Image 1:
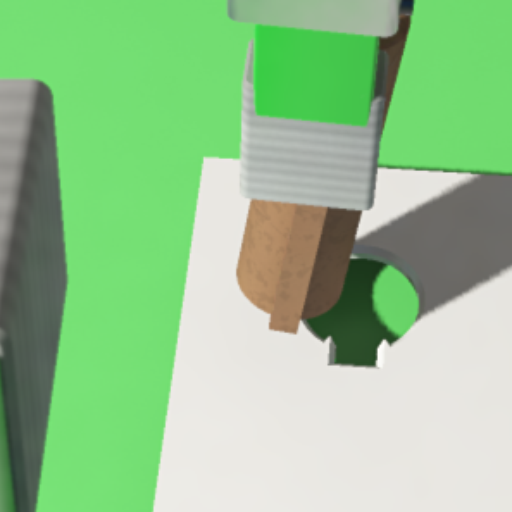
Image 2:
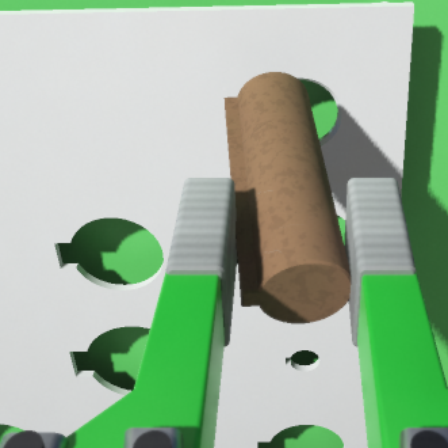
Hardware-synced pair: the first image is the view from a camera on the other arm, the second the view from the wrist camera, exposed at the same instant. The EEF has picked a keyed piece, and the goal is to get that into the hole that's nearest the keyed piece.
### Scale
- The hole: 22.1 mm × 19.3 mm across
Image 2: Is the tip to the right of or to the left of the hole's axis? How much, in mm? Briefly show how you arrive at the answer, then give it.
Tip at (272, 101), hole at (300, 115)
Gap along the axis ≈ 12.9 mm
Pushed straight in, it lands at (273, 77)
Its miss has a component of 27.1 px left
Scale that way ≈ 3.95 px/mm
Offset = 27.1 / 3.95 = 6.9 mm
Final answer: Left, 6.9 mm
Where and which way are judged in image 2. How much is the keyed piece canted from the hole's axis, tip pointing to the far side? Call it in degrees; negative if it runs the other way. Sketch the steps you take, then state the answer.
If it were straight, the keyed piece would be seen about 28° from end-on
It's seen about 36° from end-on
Its back end leans 36 - 28 = 8° to the far side, so its tip points to the near side
Final answer: -8
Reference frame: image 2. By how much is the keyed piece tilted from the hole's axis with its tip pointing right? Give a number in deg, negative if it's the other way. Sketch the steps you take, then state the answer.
Tip at (272, 101)
50 mm back along its center line: (300, 263)
If it were straight, that would be at (266, 234)
The difference has a component of 34.6 px right
At about 5.63 px/mm, that's 34.6 / 5.63 = 6.1 mm
Its back end leans asin(6.1 / 50) = 7° that way, so its tip points left
Final answer: -7
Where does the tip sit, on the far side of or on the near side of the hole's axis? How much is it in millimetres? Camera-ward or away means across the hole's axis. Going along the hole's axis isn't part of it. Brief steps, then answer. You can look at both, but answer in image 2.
Image 2: tip at (272, 101), hole at (300, 115)
Image 1: tip at (289, 279), hole at (360, 297)
Let g be the gap along the axis, d the offset away from image 2's camera, and s the offset to the right in image 2
s ≈ -6.9 mm
In image 2 it looks -3.5 mm out along the axis: 0.48 g + 0.88 d + 0.03 s = -3.5
In image 1 it looks 2.4 mm out along the axis: 0.57 g - 0.05 d + 0.82 s = 2.4
Solving: g = 13.2 mm, d = -10.9 mm
Final answer: Near side, 10.9 mm
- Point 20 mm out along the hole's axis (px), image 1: (362, 223)
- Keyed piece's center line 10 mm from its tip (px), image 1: (299, 236)
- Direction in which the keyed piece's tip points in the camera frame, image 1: [-0.15, 0.75, 0.64]
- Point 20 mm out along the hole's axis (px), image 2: (301, 157)
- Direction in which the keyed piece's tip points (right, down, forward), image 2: [-0.12, -0.64, 0.76]
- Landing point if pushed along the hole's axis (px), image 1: (289, 326)
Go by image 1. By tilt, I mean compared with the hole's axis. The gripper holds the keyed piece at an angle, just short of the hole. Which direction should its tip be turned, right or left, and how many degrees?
Right, 9 degrees
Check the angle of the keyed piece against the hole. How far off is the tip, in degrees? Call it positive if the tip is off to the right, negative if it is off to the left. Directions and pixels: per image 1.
-9°
